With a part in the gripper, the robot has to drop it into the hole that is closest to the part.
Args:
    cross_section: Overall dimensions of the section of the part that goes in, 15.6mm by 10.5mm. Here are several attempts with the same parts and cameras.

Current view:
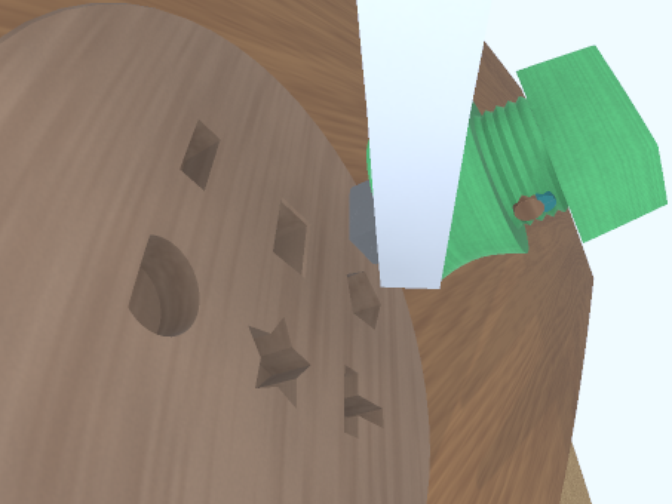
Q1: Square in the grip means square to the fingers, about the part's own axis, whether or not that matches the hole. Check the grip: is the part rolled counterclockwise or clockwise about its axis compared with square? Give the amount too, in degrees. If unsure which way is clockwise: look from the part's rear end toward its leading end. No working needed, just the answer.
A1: counterclockwise, 7°

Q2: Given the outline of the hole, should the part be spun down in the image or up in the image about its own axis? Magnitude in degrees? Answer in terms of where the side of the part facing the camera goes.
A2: 0°

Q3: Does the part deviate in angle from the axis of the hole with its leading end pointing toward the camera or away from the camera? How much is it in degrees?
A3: toward, 3°

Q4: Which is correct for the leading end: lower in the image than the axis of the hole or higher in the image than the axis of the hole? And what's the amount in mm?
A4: lower, 3.8 mm

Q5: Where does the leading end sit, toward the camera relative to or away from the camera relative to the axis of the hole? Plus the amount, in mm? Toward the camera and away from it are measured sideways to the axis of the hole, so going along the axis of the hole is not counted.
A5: away, 0.5 mm
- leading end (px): (360, 226)
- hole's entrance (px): (293, 236)

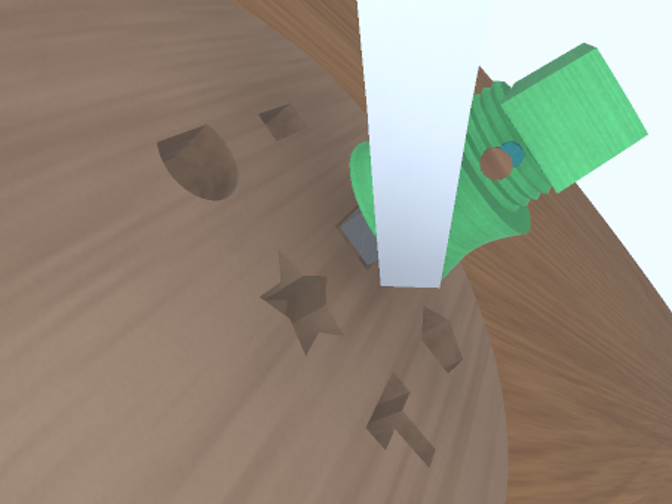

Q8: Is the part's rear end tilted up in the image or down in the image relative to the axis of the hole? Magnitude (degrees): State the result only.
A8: 0°

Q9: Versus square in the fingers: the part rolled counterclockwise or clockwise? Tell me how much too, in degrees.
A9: clockwise, 25°

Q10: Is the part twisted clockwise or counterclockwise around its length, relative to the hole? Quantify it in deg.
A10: 0°

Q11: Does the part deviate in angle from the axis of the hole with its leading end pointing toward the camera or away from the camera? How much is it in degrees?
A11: 0°

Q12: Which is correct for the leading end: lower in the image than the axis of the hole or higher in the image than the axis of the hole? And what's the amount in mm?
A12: higher, 0.1 mm

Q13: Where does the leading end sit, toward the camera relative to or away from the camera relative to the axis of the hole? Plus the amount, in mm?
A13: 0.0 mm
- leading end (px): (364, 233)
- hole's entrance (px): (364, 234)

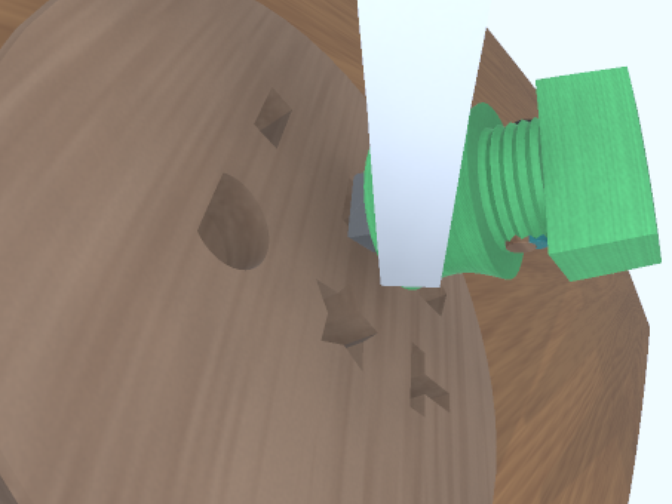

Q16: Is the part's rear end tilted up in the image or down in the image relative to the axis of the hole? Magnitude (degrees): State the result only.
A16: down, 14°

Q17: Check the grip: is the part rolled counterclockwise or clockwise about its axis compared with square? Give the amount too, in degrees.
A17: counterclockwise, 22°

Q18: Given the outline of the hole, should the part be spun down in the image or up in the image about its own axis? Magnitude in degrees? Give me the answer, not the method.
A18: up, 21°

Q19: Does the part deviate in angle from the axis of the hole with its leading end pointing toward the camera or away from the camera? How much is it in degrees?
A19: away, 6°

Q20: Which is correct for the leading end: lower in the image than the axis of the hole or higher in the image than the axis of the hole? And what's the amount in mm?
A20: lower, 0.9 mm

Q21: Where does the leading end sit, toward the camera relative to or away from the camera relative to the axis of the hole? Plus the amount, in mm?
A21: toward, 4.6 mm
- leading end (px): (362, 214)
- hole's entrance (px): (361, 210)

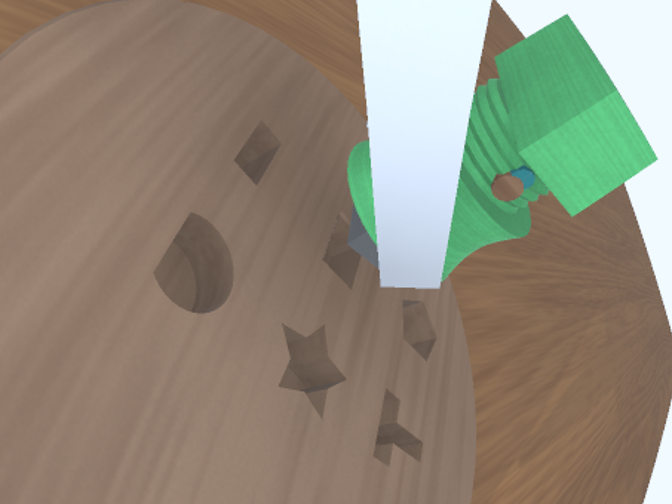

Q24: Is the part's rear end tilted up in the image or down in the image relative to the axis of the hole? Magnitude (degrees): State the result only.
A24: up, 9°

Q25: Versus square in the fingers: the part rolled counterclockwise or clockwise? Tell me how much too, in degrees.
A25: 0°

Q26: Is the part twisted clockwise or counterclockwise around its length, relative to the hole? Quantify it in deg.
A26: counterclockwise, 5°

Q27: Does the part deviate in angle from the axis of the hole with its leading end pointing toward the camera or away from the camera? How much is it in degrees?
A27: away, 1°

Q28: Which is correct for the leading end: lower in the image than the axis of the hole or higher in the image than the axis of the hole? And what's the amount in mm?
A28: higher, 2.0 mm

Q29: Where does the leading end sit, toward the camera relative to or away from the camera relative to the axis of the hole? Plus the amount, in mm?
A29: away, 0.7 mm
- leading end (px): (365, 233)
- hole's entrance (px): (347, 250)

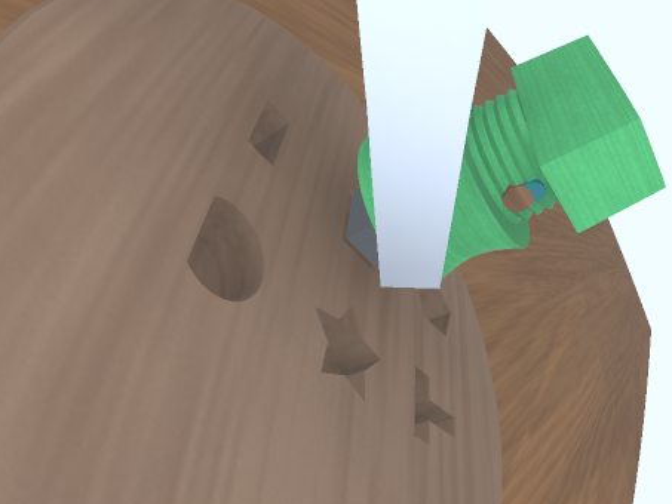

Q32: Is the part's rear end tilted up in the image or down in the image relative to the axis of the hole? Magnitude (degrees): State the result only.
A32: 0°

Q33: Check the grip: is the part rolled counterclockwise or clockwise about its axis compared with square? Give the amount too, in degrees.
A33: 0°

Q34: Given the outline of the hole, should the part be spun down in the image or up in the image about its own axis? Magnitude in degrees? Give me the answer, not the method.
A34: 0°

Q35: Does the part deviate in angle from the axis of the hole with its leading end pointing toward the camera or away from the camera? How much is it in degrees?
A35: 0°

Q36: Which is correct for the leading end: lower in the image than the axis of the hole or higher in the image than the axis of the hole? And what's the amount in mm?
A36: 0.0 mm

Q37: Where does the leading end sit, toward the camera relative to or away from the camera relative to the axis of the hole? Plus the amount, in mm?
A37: 0.0 mm
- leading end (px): (362, 228)
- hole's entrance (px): (362, 229)

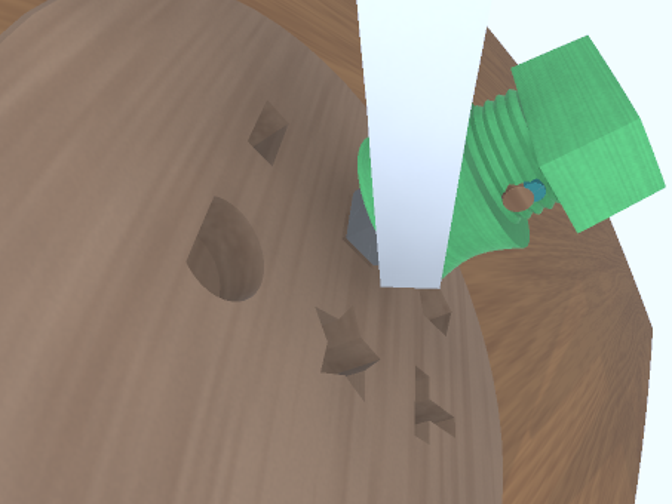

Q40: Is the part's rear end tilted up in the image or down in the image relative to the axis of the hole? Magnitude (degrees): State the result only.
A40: 0°

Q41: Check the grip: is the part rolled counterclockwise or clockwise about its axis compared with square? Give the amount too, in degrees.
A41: 0°

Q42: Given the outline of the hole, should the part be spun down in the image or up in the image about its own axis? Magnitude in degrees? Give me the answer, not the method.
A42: 0°

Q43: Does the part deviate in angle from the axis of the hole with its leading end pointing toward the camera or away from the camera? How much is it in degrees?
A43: 0°

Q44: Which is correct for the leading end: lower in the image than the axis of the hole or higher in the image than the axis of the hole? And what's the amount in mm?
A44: 0.0 mm
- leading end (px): (362, 228)
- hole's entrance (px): (362, 228)

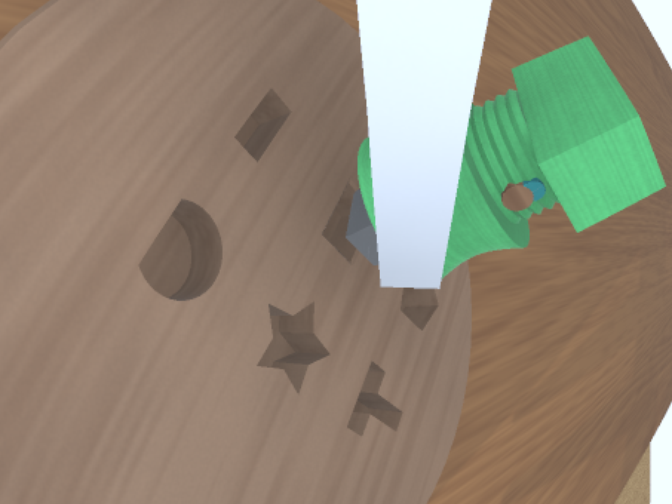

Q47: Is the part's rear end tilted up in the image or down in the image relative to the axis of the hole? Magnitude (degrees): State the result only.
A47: up, 15°

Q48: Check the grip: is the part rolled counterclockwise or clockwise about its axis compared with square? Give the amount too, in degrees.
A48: clockwise, 1°

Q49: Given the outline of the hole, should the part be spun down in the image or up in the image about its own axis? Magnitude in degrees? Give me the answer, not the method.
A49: down, 1°

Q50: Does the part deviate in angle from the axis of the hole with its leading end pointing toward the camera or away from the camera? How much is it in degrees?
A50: toward, 12°

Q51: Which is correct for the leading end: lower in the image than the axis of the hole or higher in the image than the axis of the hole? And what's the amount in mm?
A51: lower, 2.0 mm

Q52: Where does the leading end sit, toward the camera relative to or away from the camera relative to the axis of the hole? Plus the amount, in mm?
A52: toward, 0.5 mm
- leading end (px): (362, 228)
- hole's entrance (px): (351, 221)
